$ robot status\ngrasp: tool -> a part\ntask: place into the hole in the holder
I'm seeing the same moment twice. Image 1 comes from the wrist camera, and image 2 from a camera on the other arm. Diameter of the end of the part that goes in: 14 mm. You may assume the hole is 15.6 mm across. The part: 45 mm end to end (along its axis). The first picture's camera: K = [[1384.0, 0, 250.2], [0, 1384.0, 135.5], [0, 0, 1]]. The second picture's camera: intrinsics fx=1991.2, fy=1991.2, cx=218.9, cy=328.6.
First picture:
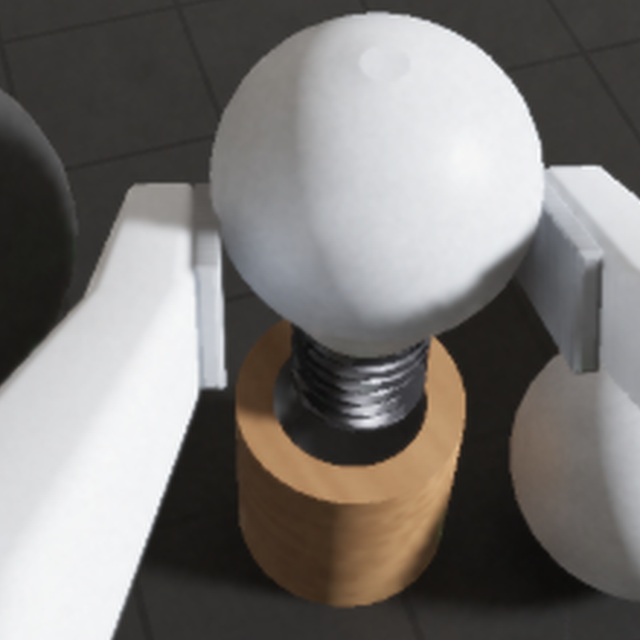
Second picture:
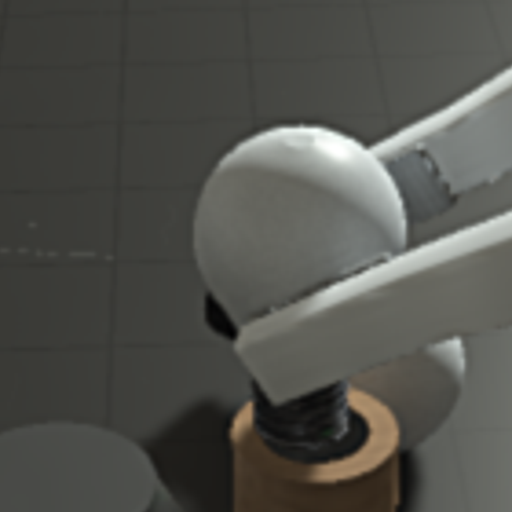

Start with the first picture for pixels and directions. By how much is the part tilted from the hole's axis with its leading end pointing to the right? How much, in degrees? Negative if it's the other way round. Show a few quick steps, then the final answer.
Leading end at [357, 375]
30 mm back along its center line: [374, 185]
If it were straight, that would be at [374, 185]
The difference has a component of 0.0 px to the left
At about 11.74 px/mm, that's 0.0 / 11.74 = 0.0 mm
Its top leans asin(0.0 / 30) = 0° that way
=> 0
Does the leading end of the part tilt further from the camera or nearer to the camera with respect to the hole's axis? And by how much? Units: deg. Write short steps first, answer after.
Leading end at [357, 375]
30 mm back along its center line: [374, 185]
If it were straight, that would be at [374, 185]
The difference has a component of 0.0 px further from the camera
At about 8.94 px/mm, that's 0.0 / 8.94 = 0.0 mm
Its top leans asin(0.0 / 30) = 0° that way
=> 0°
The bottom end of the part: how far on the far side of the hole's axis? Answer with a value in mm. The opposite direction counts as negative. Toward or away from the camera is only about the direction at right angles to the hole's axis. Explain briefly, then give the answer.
The first picture: leading end at [357, 375], hole at [350, 397]
The second picture: leading end at [300, 422], hole at [315, 430]
Let g be the gap along the axis, d the offset away from the first picture's camera, and s the offset to the right in the first picture
s ≈ 0.5 mm
In the first picture it looks 2.3 mm out along the axis: 0.52 g + 0.85 d = 2.3
In the second picture it looks 1.2 mm out along the axis: 0.81 g + 0.2 d + 0.56 s = 1.2
Solving: g = 0.6 mm, d = 2.4 mm
=> 2.4
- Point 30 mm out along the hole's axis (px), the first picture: [365, 210]
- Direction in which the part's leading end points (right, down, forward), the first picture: [0.01, 0.67, 0.74]
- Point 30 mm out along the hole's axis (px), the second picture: [315, 247]
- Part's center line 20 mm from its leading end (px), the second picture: [299, 302]
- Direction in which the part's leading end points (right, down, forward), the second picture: [0.02, 0.84, 0.55]
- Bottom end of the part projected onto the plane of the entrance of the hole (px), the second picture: [300, 425]
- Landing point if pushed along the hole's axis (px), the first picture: [357, 377]
